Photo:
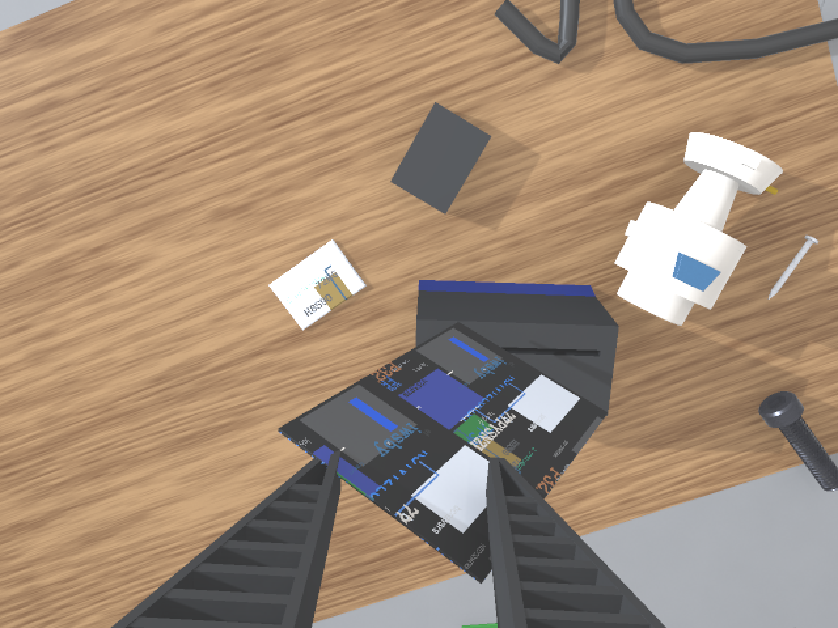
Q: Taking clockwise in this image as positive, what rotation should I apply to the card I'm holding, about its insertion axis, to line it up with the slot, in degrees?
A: -20°

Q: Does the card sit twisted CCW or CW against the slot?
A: It sits twisted 20° CW.

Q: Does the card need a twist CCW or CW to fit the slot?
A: It needs a 20° twist CCW.

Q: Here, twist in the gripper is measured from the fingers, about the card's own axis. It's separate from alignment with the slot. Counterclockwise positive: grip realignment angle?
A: +18°

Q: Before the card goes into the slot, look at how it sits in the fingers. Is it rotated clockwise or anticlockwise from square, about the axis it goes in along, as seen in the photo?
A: It's rotated clockwise from square.

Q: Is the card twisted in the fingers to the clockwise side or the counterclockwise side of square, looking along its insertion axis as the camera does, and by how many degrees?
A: the clockwise side, 18 degrees

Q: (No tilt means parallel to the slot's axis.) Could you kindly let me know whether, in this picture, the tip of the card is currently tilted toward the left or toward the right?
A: The tip is tilted toward the right.

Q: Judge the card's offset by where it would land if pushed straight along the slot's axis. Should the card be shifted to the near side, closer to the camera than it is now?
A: No

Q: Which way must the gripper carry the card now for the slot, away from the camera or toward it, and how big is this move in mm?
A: Away from the camera, 4 mm.

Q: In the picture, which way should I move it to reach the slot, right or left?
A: left

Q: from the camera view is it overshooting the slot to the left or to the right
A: to the right

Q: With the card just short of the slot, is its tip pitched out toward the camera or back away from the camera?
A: Back away from the camera

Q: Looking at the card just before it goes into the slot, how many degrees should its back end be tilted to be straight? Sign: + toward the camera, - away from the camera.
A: -11°
